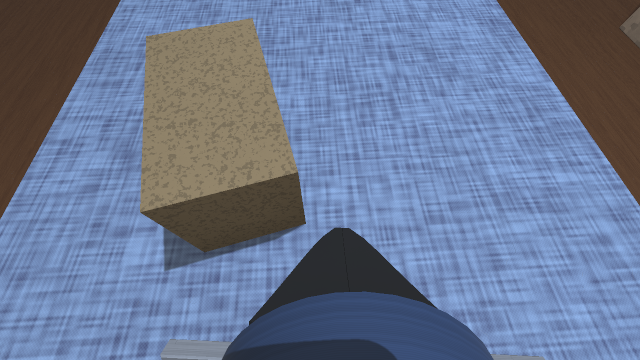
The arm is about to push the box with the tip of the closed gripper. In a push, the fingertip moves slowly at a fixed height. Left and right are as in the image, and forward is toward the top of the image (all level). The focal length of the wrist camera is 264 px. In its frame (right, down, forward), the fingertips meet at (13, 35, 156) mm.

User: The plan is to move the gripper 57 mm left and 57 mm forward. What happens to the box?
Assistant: It slides along with almost no turn.

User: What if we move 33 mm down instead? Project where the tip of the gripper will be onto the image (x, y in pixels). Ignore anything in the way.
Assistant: (338, 251)

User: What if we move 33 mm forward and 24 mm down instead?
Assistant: (337, 203)

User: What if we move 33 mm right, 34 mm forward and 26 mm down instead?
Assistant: (381, 202)

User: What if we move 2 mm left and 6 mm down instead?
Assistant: (337, 241)

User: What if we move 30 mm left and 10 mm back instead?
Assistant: (288, 255)

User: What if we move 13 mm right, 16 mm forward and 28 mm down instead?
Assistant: (356, 228)

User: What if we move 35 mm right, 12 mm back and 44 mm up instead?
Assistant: (430, 235)

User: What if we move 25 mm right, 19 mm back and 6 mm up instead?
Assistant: (390, 270)
